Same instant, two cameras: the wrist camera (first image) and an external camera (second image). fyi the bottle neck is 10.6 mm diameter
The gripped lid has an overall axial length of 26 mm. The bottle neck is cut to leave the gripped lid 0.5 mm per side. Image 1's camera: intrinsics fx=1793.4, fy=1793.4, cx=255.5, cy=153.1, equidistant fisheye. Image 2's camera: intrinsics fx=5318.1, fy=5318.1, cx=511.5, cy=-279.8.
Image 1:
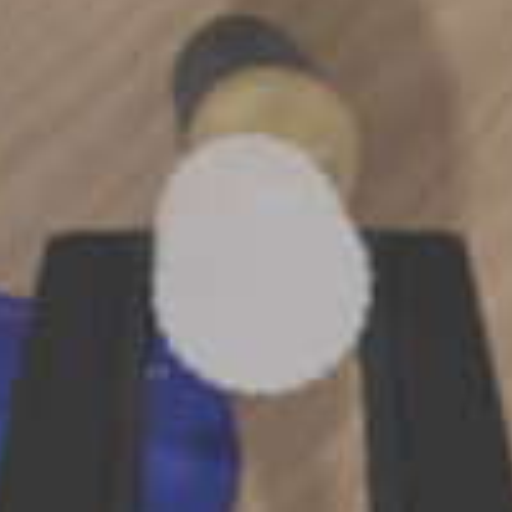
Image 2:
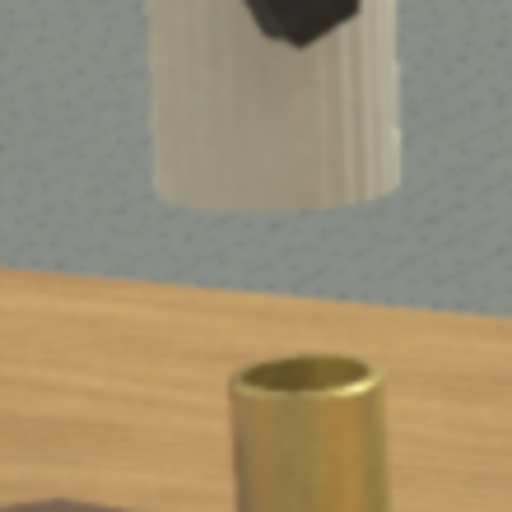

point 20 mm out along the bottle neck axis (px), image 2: (289, 83)
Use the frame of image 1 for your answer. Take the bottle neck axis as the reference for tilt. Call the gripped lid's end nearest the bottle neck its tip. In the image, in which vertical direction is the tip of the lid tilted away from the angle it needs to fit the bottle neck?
Down
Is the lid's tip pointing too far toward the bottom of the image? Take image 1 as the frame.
Yes
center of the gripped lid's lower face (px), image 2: (277, 187)
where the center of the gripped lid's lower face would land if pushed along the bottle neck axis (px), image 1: (239, 196)
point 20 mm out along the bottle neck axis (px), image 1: (314, 244)
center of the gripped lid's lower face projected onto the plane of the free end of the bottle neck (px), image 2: (287, 355)
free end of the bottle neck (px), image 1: (292, 196)
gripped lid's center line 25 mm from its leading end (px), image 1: (261, 286)
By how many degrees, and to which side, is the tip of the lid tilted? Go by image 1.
2° to the right
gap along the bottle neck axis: 11.8 mm
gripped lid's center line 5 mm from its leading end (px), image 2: (275, 114)
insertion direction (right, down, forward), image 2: [0.05, 0.99, 0.16]
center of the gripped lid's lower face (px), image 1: (248, 223)
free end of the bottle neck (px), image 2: (306, 373)
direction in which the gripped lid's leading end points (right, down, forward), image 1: [-0.04, -0.15, 0.99]
